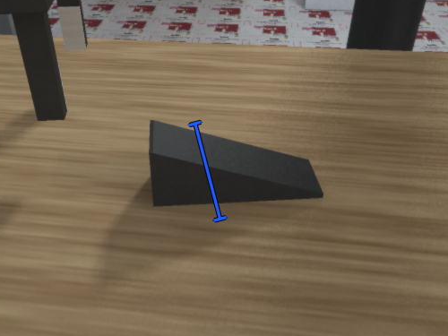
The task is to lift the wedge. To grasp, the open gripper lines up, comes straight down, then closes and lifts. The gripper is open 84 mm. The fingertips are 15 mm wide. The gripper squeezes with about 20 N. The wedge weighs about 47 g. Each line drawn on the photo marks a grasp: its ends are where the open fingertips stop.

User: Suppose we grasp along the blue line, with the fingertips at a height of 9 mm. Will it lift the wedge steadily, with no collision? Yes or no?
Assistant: Yes
